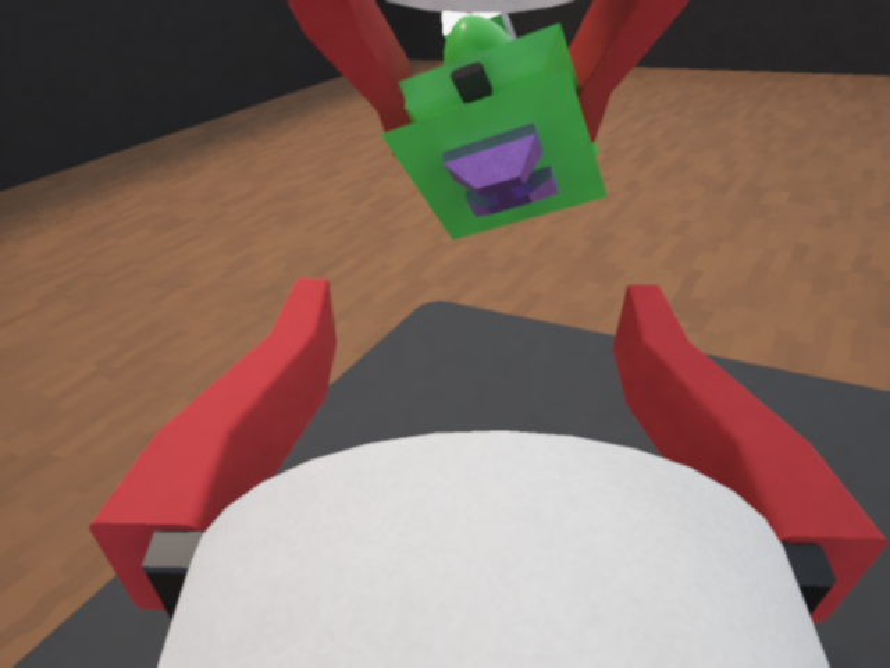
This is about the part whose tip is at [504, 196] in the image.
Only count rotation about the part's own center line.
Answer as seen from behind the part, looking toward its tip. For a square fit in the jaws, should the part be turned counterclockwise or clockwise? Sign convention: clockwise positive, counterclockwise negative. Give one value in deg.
-18.8
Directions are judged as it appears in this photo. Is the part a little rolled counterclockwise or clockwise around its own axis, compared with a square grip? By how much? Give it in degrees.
Counterclockwise, 18.8°
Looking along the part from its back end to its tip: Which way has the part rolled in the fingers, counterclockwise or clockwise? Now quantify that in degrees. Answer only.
Clockwise, 18.8°
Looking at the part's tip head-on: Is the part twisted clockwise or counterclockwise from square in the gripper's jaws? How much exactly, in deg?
Counterclockwise, 18.8°
